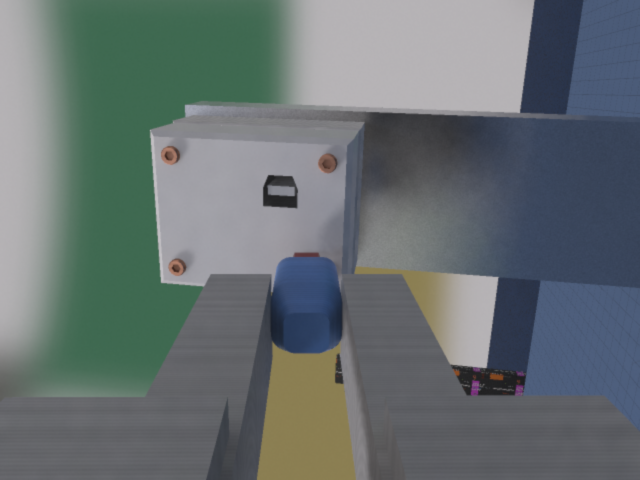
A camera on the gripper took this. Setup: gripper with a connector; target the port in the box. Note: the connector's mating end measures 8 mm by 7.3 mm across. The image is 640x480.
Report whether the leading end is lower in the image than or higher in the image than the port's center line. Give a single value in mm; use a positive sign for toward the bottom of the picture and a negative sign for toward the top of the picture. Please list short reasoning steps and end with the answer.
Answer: Leading end at [306, 266], port at [280, 191]
Gap along the axis ≈ 2.9 mm
Pushed straight in, it lands at [308, 262]
Its miss has a component of 69.8 px toward the bottom of the picture
Scale that way ≈ 4.01 px/mm
Offset = 69.8 / 4.01 = 17.4 mm
=> 17.4
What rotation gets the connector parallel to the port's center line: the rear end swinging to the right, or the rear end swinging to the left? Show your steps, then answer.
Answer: Leading end at [306, 266]
30 mm back along its center line: [306, 315]
If it were straight, that would be at [280, 324]
The difference has a component of 26.0 px to the right
At about 5.3 px/mm, that's 26.0 / 5.3 = 4.9 mm
Its rear end leans asin(4.9 / 30) = 9° that way, so its leading end points to the left
=> Left
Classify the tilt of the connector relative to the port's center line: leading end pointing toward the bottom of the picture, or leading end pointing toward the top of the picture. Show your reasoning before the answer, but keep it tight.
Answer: Leading end at [306, 266]
30 mm back along its center line: [306, 315]
If it were straight, that would be at [280, 324]
The difference has a component of 9.2 px toward the top of the picture
At about 4.86 px/mm, that's 9.2 / 4.86 = 1.9 mm
Its rear end leans asin(1.9 / 30) = 4° that way, so its leading end points toward the bottom of the picture
=> Down
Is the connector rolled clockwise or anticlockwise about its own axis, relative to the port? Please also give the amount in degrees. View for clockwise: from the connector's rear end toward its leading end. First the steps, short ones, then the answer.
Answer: Across its leading end, its midline runs from [289, 266] to [323, 266]
Matched to the port, that would run from [289, 266] to [323, 267]
So it's rolled about 1° anticlockwise
=> Anticlockwise, 1°
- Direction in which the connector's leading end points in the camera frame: [-0.01, -0.26, 0.97]
